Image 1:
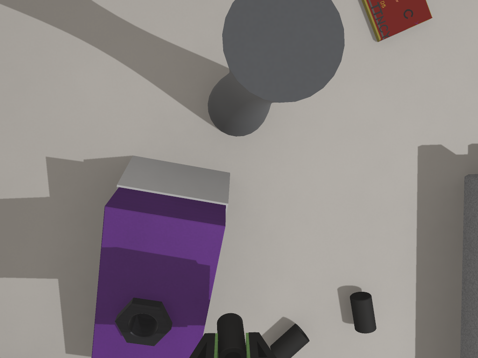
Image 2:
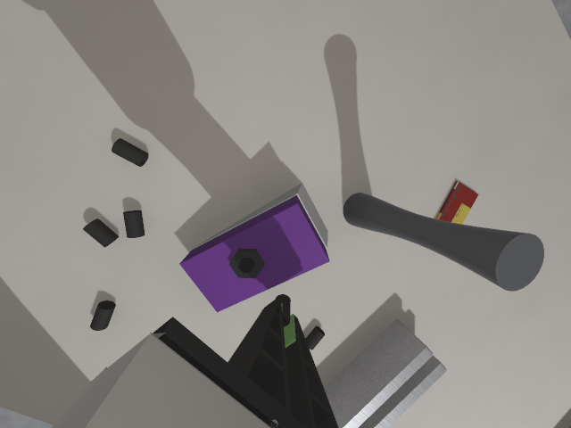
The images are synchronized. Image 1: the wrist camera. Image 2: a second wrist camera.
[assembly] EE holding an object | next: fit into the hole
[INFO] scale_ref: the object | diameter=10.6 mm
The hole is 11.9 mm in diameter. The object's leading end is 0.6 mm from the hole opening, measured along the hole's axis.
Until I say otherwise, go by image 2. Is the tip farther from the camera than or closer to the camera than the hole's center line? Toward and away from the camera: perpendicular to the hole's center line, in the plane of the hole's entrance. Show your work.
Image 2: tip at (282, 300), hole at (246, 265)
Image 1: tip at (229, 323), hole at (142, 326)
Let g be the gap along the axis, d the offset away from image 2's camera, and s the offset to the right in image 2
s ≈ 28.1 mm
In image 2 it looks 14.3 mm out along the axis: 0.54 g + 0.83 d - 0.14 s = 14.3
In image 1 it looks 33.3 mm across the axis (right is positive): 0.85 d + 0.53 s = 33.3
Solving: g = 0.5 mm, d = 21.7 mm
Final answer: farther

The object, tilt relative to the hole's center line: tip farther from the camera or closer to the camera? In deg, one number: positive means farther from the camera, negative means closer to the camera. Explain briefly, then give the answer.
If it were straight, the object would be seen about 39° from end-on
It's seen about 44° from end-on
Its back end leans 44 - 39 = 5° farther from the camera, so its tip points closer to the camera
Final answer: -5

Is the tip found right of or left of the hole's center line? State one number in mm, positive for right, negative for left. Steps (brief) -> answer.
Tip at (282, 300), hole at (246, 265)
Gap along the axis ≈ 0.6 mm
Pushed straight in, it lands at (282, 299)
Its miss has a component of 42.1 px right
Scale that way ≈ 1.5 px/mm
Offset = 42.1 / 1.5 = 28.1 mm
Final answer: 28.1

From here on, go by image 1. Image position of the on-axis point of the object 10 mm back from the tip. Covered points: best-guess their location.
(231, 342)

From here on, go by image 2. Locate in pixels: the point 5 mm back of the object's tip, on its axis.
(282, 305)

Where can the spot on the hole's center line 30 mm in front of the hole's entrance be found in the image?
(235, 295)

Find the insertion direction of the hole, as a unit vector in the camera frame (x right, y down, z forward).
[0.03, -0.32, 0.95]

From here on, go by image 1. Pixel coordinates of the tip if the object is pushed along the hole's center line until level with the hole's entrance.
(229, 322)
